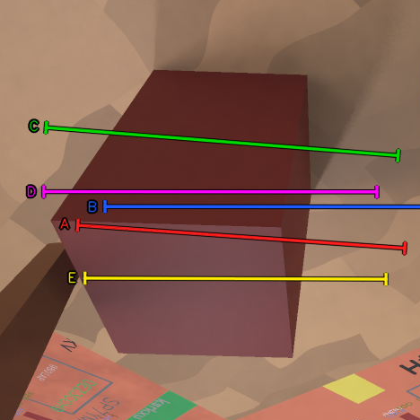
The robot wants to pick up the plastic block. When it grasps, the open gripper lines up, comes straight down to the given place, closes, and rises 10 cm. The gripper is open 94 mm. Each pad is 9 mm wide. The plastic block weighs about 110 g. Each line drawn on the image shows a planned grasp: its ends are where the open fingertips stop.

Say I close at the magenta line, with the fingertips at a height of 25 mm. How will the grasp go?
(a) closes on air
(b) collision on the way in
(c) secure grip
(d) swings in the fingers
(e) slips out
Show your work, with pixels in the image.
Open fingertips: (43, 191) and (376, 191)
Way in: clear.
The fingers overlap it by 39 mm from their tips.
Width at the pads: 44 mm
Once gripped, the pads press on it head-on.
Weight: about 110 g
Center of mass: (218, 204), 1 mm horizontally from the middle of where it's gripped
The pads can hold that.
Answer: c
